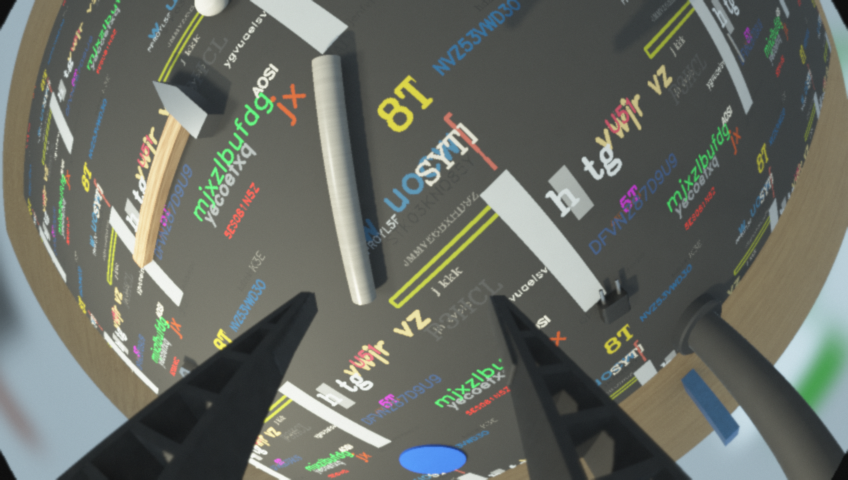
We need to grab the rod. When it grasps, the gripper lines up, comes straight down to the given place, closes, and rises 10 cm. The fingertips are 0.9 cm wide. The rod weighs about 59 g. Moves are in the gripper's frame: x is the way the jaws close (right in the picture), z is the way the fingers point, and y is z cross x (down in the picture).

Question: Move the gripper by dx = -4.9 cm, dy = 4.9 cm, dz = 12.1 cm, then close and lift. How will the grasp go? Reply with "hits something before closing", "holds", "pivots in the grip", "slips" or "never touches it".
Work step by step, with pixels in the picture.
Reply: Open fingertips: (318, 273) and (395, 275)
Their height above the table: 0.4 cm
Way in: clear.
The fingers overlap it by 1.7 cm from their tips.
Width at the pads: 2.0 cm
Once gripped, the pads press on it about 5° from head-on.
Weight: about 59 g
Center of mass: (342, 184), 7.6 cm horizontally from the middle of where it's gripped
The pads can hold that.
Answer: holds
